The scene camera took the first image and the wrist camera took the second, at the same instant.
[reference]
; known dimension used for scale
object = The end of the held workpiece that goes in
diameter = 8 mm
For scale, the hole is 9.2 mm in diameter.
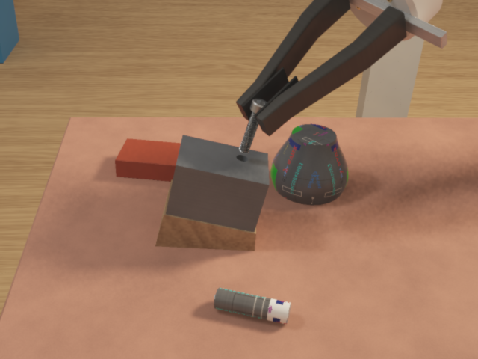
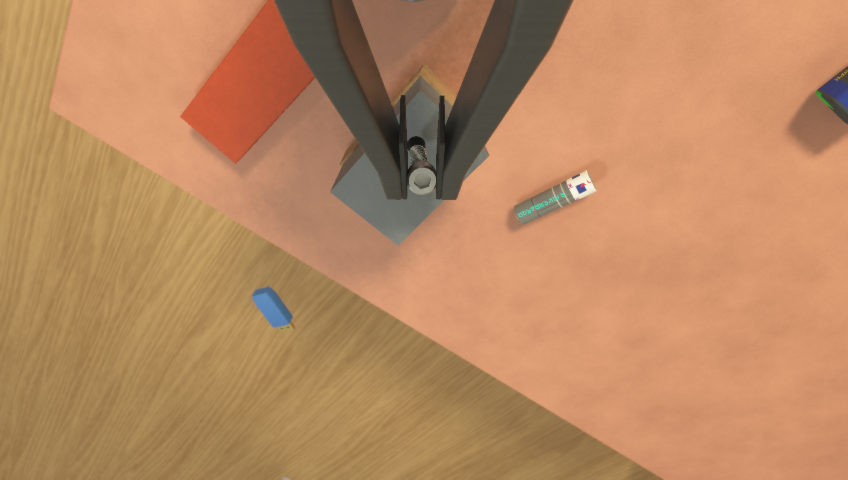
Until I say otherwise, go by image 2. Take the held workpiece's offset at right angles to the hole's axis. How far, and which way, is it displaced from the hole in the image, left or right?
1 mm right
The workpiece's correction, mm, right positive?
-1 mm
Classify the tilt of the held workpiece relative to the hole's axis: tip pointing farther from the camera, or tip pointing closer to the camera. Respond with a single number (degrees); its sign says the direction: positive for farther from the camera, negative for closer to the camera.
2
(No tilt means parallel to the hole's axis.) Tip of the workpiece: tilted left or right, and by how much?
Left by 3°
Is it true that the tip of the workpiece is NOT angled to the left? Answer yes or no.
no
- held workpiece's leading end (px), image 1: (243, 150)
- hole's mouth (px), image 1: (242, 158)
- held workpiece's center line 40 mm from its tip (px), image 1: (260, 104)
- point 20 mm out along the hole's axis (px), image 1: (248, 135)
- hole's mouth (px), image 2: (416, 145)
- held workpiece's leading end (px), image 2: (417, 152)
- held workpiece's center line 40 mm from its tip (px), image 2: (422, 179)
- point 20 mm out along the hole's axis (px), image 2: (415, 158)
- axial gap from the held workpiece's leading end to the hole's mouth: 7 mm
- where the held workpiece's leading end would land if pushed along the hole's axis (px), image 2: (417, 148)
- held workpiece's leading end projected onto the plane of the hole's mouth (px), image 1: (241, 158)
